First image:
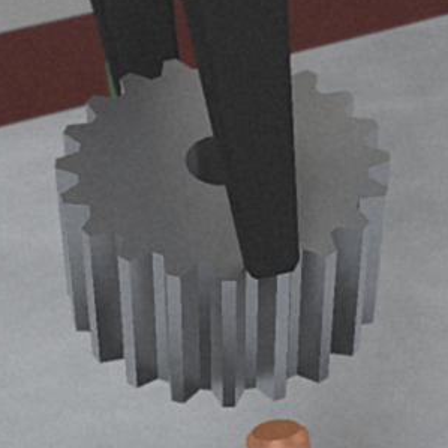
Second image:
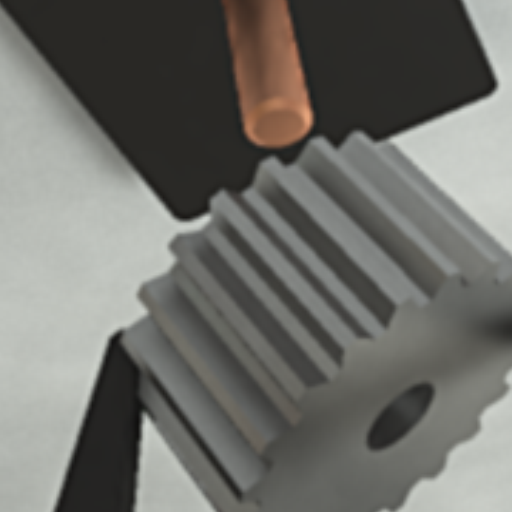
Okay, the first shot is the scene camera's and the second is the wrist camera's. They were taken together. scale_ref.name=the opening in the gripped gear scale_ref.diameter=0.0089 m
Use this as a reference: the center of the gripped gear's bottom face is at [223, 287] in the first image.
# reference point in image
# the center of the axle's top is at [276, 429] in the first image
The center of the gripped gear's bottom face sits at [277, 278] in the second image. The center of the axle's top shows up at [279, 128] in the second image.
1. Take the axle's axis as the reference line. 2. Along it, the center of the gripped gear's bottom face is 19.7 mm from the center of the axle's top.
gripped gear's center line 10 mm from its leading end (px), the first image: [223, 231]
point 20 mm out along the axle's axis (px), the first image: [257, 286]
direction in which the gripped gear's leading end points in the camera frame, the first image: [-0.02, 0.68, 0.73]
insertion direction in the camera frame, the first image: [0.12, 0.93, 0.35]
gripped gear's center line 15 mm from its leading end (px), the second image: [360, 371]
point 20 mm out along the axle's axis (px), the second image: [304, 255]
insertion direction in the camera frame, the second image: [-0.19, -0.64, 0.75]
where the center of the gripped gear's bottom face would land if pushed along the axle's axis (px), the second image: [255, 151]
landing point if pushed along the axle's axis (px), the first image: [243, 427]

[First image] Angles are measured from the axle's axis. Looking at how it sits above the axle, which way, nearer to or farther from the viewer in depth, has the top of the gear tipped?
Toward the viewer

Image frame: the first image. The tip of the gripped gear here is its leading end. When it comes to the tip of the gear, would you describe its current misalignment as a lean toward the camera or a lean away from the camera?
Away

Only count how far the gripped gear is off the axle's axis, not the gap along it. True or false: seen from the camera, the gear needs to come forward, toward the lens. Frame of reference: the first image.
True

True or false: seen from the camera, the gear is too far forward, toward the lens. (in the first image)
False

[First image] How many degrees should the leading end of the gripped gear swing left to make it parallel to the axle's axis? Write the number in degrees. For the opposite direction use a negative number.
-6

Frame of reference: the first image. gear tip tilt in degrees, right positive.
-6
